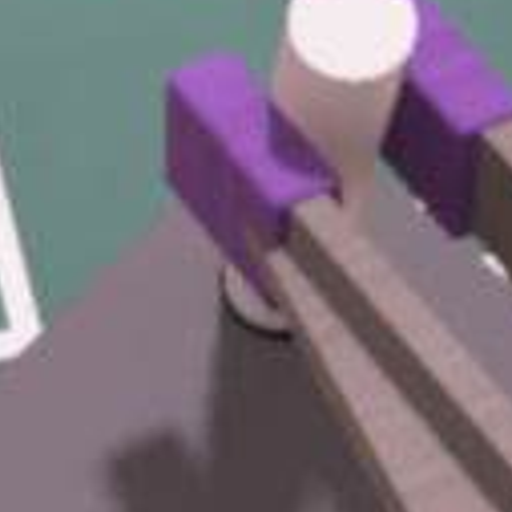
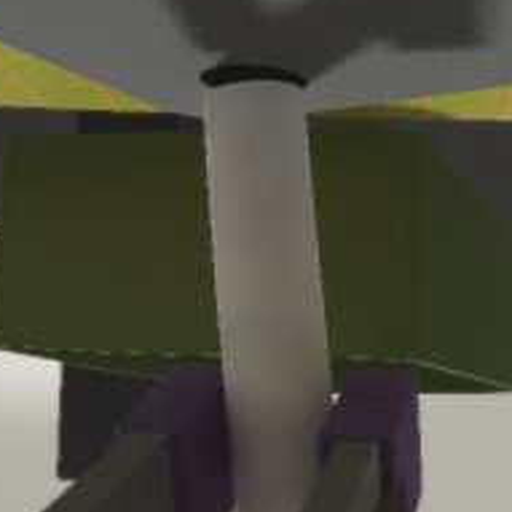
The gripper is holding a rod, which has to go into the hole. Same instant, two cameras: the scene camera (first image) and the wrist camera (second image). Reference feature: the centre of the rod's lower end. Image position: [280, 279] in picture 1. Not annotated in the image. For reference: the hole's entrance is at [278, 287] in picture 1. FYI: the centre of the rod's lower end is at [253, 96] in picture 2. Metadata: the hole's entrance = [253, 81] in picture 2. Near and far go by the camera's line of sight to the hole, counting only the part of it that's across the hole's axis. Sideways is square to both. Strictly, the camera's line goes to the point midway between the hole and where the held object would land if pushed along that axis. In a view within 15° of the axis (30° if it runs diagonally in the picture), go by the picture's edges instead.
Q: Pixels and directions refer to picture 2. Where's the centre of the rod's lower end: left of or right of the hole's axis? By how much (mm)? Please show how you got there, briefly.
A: Tip at [253, 96], hole at [253, 81]
Gap along the axis ≈ 1.9 mm
Pushed straight in, it lands at [254, 81]
Its miss has a component of 1.1 px right
Scale that way ≈ 8.16 px/mm
Offset = 1.1 / 8.16 = 0.1 mm
Final answer: right, 0.1 mm
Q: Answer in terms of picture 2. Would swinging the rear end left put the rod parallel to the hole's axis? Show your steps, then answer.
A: Tip at [253, 96]
30 mm back along its center line: [273, 342]
If it were straight, that would be at [243, 343]
The difference has a component of 30.2 px right
At about 8.62 px/mm, that's 30.2 / 8.62 = 3.5 mm
Its rear end leans asin(3.5 / 30) = 7° that way, so its tip points left
Final answer: yes
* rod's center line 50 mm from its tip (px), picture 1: [331, 95]
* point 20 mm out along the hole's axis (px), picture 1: [317, 211]
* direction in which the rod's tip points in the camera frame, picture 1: [0.14, 0.34, 0.93]
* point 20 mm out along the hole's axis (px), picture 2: [245, 243]
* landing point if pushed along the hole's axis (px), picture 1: [276, 286]
